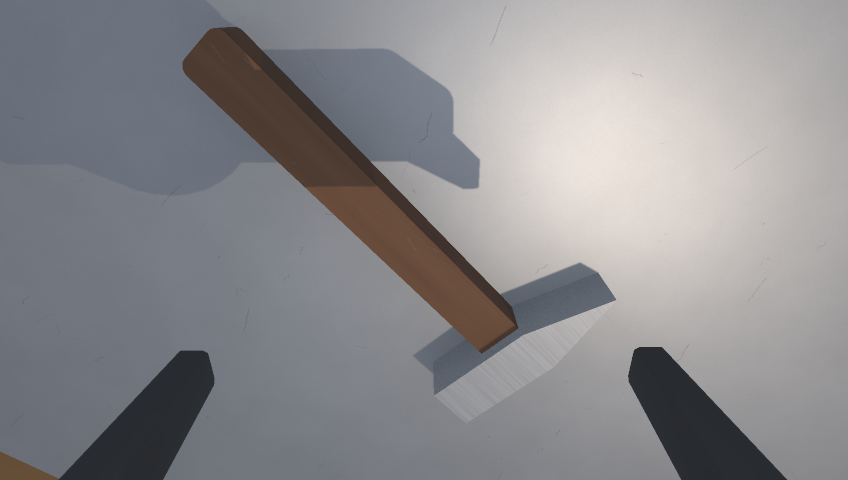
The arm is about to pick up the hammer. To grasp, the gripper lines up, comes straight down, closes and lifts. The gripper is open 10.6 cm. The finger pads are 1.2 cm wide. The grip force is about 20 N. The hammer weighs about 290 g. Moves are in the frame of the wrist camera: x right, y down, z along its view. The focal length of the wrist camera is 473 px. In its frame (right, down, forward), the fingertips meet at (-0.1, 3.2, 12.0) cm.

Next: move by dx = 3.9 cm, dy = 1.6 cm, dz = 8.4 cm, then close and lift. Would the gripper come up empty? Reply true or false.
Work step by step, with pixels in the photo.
Open fingertips: (390, 352) and (637, 350)
Their height above the table: 1.8 cm
Way in: clear.
The fingers overlap it by 0.4 cm from their tips.
They meet a corner or a slope.
That's too steep for friction to hold.
Answer: true

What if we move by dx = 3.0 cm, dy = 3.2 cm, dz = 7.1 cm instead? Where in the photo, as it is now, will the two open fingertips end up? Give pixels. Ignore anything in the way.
(365, 399) and (629, 397)

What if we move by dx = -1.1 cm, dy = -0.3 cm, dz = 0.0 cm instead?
(167, 355) and (586, 352)
